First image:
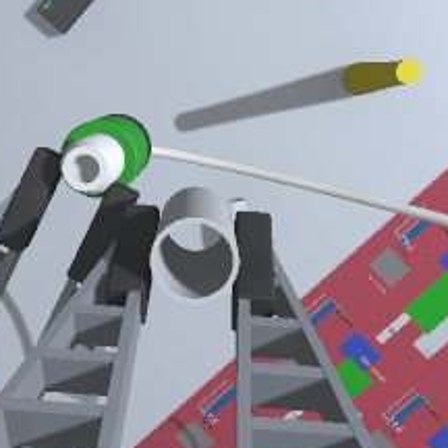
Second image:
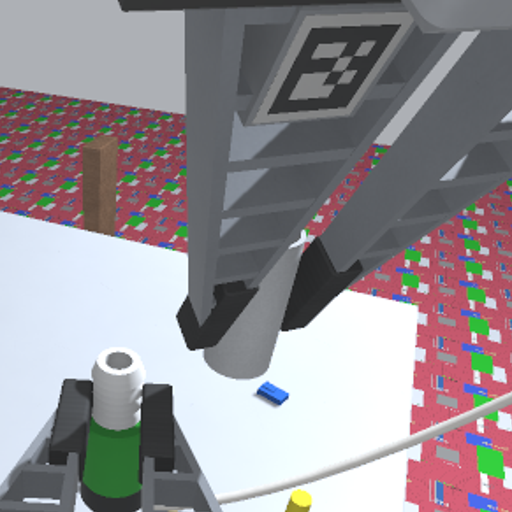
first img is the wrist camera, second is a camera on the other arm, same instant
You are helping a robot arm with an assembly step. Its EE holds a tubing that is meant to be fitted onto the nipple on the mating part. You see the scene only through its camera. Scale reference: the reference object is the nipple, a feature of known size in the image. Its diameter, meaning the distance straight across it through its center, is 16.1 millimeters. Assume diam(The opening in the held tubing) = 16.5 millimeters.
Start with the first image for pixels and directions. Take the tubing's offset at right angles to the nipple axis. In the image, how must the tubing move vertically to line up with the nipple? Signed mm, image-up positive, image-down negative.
+13.8 mm
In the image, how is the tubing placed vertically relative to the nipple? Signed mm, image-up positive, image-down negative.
-13.8 mm
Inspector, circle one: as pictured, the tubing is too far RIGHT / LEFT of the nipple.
Right
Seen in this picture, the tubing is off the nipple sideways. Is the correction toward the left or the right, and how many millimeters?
Toward the left, 30.6 mm
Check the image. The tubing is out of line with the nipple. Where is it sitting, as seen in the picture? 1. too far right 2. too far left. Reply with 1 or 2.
1
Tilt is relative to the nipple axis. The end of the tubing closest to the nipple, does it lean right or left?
It leans left.
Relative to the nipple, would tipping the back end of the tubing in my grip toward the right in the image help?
No
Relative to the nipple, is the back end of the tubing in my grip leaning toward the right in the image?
Yes
